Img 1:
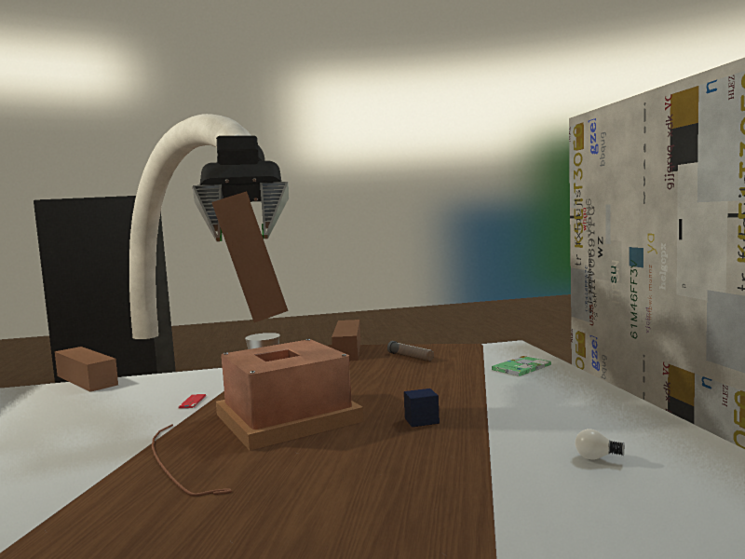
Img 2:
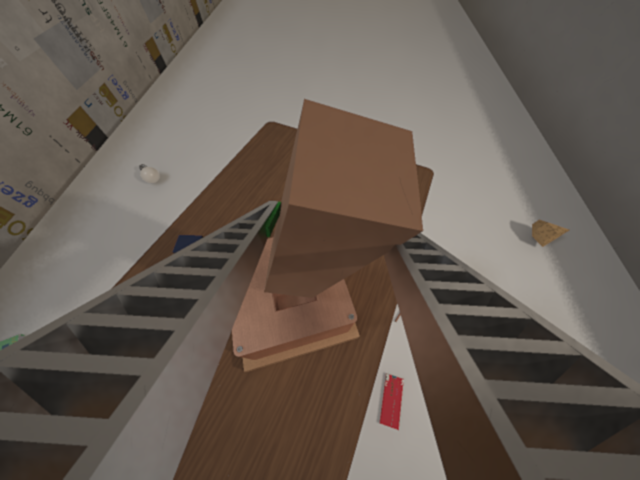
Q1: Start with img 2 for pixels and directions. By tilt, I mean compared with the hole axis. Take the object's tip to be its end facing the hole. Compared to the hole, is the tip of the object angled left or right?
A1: Left.
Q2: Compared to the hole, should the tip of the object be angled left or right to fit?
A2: Right.
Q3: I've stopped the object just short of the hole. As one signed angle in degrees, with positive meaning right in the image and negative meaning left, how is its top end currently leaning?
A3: 11.4°
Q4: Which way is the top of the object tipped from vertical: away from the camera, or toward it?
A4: toward
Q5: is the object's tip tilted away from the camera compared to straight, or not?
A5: yes
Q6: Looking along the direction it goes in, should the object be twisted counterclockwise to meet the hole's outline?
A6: Yes.
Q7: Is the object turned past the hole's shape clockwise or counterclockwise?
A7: clockwise
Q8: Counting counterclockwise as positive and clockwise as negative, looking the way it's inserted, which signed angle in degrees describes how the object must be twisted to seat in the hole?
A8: 18.7°
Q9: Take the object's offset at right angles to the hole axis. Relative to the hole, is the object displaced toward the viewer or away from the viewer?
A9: Toward the viewer
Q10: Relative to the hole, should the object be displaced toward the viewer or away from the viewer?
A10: Away from the viewer
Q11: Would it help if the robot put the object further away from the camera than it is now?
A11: Yes
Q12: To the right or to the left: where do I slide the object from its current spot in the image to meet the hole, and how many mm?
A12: To the left, 2.6 mm
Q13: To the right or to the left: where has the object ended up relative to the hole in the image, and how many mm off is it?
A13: To the right, 2.6 mm
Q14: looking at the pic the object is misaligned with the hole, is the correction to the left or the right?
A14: to the left
